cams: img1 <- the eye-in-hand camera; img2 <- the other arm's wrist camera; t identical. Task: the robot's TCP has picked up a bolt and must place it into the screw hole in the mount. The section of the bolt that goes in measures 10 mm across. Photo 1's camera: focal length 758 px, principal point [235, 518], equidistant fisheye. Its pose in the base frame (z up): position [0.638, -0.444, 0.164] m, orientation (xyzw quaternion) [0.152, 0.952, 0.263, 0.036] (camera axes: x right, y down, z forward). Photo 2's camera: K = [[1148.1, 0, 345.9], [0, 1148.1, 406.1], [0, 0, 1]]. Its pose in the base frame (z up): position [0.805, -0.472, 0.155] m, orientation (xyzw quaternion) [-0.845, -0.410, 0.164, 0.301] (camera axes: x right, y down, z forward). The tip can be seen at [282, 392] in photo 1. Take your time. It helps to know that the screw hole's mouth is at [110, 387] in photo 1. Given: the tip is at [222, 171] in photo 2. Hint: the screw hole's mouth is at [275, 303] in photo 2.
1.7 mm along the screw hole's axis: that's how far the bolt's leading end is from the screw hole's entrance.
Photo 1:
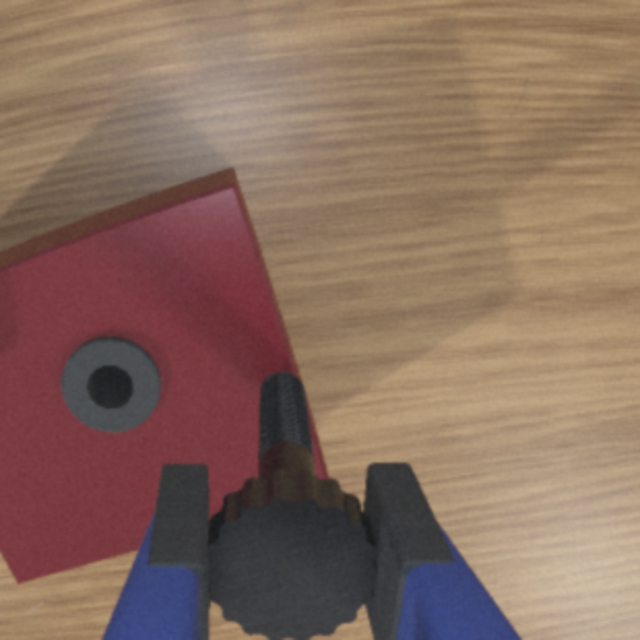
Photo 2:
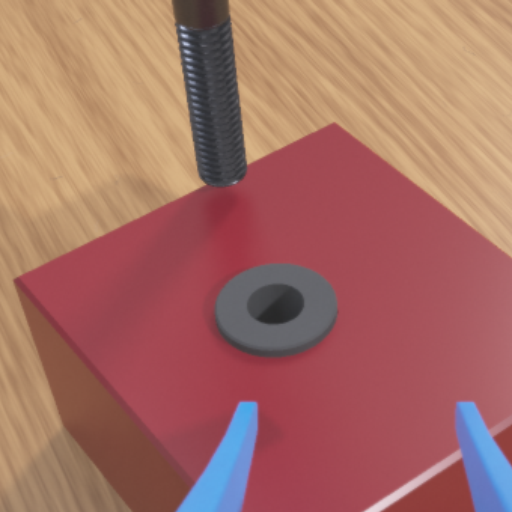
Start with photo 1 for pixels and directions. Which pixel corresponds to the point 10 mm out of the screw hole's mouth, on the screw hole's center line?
[103, 404]

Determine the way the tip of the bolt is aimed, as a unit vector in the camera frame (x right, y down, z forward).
[0.04, -0.51, 0.86]

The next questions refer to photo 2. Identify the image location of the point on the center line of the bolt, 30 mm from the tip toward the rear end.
[205, 40]

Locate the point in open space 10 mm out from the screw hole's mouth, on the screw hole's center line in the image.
[271, 262]

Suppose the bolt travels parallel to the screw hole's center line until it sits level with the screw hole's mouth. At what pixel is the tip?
[223, 178]

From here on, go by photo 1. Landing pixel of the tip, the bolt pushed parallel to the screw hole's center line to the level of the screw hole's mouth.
[282, 389]

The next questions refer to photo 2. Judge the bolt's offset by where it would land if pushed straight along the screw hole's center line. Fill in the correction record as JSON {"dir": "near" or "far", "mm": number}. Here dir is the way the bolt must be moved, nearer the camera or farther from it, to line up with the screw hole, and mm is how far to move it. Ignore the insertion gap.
{"dir": "near", "mm": 36.5}

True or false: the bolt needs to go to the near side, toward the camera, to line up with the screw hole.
True

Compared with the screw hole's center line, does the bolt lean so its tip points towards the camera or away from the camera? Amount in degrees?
Away, 3°

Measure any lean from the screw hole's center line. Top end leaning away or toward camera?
toward

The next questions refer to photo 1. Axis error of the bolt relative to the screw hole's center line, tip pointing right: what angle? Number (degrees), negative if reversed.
3

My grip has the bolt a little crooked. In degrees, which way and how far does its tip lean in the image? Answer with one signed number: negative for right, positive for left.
-3°
